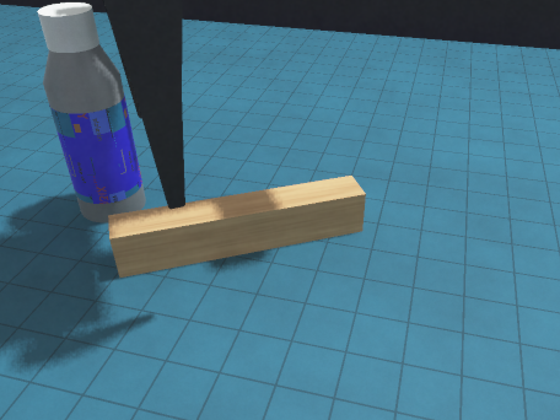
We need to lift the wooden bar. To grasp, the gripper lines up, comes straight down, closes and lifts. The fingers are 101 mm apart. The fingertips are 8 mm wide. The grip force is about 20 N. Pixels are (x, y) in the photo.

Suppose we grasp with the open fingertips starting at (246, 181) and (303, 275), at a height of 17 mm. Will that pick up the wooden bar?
Yes.
